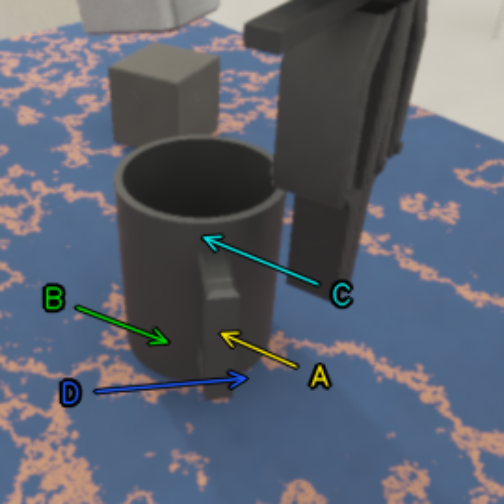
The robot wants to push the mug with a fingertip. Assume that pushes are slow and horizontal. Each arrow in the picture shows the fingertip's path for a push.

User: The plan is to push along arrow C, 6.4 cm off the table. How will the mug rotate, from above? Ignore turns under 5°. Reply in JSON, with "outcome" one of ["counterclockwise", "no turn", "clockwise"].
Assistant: {"outcome": "no turn"}
